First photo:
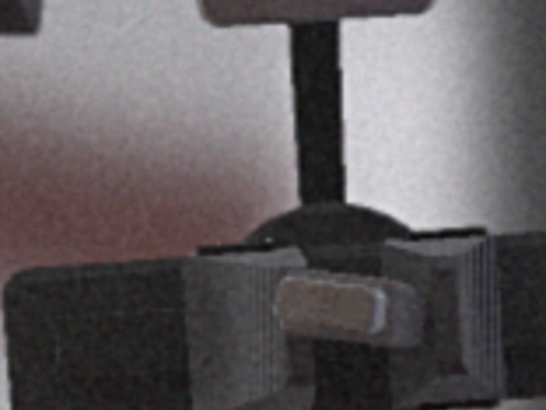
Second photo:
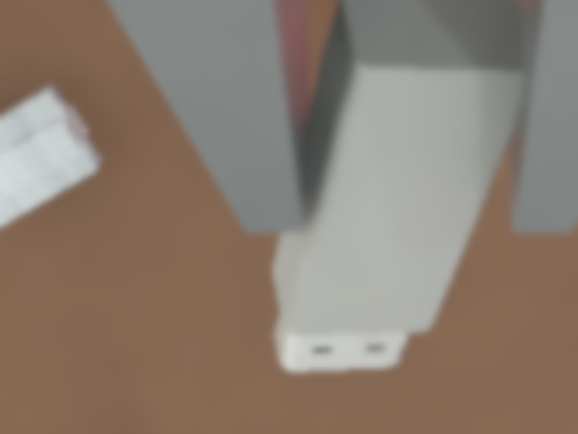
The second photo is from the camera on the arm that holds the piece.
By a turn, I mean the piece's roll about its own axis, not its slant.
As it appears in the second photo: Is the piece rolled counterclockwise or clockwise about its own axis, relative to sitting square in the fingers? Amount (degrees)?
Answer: counterclockwise, 11.6 deg

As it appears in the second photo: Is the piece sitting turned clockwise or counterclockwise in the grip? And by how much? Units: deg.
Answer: counterclockwise, 11.6 deg

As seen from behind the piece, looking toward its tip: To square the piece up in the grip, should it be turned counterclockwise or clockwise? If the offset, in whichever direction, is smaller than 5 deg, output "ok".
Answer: clockwise
